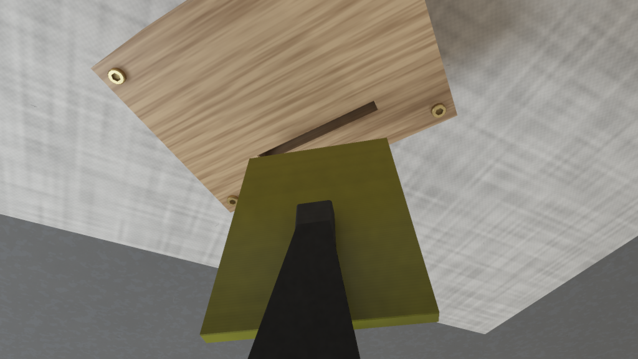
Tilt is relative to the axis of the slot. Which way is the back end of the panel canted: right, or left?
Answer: It's canted left.
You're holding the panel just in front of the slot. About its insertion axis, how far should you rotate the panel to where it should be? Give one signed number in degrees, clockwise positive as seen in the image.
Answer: -17°
